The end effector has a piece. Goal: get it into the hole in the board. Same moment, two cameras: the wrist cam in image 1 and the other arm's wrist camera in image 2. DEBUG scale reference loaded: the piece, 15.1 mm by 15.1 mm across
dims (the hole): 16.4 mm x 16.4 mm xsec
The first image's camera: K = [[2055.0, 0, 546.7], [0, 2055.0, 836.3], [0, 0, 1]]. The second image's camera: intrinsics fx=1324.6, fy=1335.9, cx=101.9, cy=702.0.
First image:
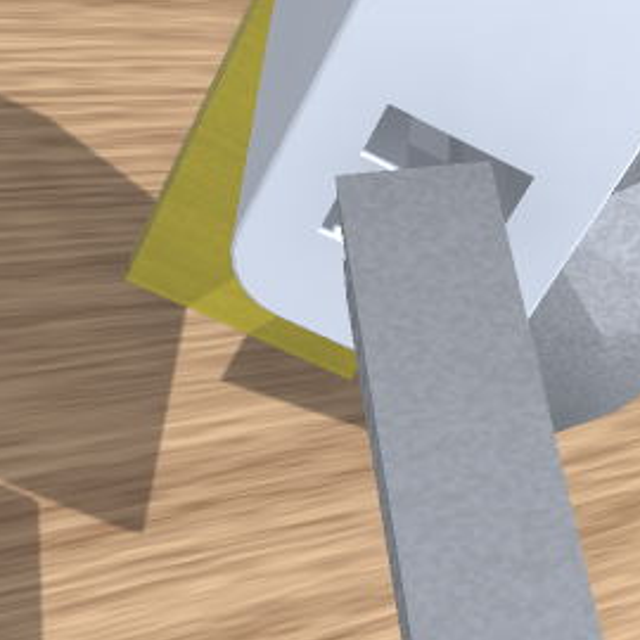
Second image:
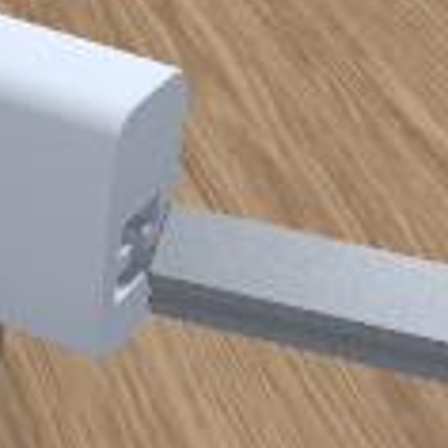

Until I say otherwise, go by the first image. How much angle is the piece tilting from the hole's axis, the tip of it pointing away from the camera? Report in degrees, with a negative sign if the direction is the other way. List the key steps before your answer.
If it were straight, the piece would be seen about 33° from end-on
It's seen about 38° from end-on
Its rear end leans 38 - 33 = 5° away from the camera, so its tip points toward the camera
Answer: -5
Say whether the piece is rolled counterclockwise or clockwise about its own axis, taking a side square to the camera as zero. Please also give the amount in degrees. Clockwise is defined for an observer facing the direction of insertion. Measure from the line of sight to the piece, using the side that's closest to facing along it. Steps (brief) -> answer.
Across its tip, its midline runs from [346, 234] to [484, 221]
Square to the camera, that would run from [347, 241] to [483, 214]
So it's rolled about 7° clockwise
Answer: clockwise, 7 degrees
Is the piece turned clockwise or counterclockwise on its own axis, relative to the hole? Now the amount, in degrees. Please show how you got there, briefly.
Across its tip, its midline runs from [346, 234] to [484, 221]
Matched to the hole, that would run from [353, 205] to [476, 249]
So it's rolled about 29° counterclockwise
Answer: counterclockwise, 29 degrees
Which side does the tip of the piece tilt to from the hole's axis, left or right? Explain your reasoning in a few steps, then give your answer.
Tip at [415, 228]
50 mm back along its center line: [487, 596]
If it were straight, that would be at [391, 563]
The difference has a component of 99.9 px right
At about 11.73 px/mm, that's 99.9 / 11.73 = 8.5 mm
Its rear end leans asin(8.5 / 50) = 10° that way, so its tip points left
Answer: left
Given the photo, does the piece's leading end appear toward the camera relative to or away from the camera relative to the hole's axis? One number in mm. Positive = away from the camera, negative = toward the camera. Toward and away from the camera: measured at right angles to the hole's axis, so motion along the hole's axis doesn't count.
-0.3
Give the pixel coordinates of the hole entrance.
[425, 204]
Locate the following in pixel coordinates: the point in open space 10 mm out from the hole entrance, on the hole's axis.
[421, 261]
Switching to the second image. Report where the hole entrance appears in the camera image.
[137, 248]
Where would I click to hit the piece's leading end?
[158, 258]
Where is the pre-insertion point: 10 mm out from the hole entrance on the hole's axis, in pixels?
[183, 264]
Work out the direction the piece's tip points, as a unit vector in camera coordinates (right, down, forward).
[-0.95, -0.27, 0.13]
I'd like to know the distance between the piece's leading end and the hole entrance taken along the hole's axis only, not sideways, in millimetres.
4.8 mm
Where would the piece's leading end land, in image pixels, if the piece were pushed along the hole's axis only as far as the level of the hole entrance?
[135, 250]
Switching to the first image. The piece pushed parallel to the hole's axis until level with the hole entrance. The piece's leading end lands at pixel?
[417, 201]
